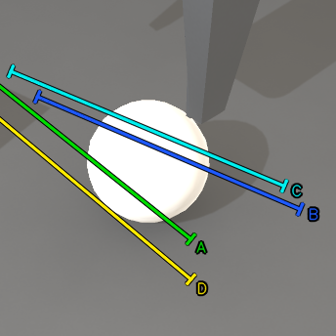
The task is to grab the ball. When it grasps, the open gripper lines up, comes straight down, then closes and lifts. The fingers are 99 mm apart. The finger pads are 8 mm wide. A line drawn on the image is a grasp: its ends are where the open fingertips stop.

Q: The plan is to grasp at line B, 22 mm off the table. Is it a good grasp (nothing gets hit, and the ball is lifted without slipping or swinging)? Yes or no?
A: Yes
